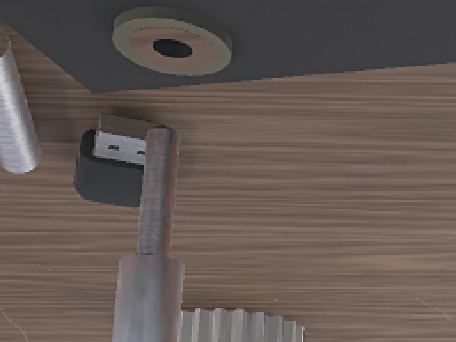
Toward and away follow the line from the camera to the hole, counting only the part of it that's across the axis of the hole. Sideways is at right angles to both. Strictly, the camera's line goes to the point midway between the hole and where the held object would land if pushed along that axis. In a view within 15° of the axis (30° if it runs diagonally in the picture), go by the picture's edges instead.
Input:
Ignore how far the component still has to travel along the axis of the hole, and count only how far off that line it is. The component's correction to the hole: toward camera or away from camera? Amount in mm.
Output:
Toward camera, 7.7 mm.
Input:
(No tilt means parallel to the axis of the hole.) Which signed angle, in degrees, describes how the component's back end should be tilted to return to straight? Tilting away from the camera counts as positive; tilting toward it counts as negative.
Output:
-2°
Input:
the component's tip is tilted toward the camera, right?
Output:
yes
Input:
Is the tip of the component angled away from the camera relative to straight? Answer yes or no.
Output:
no
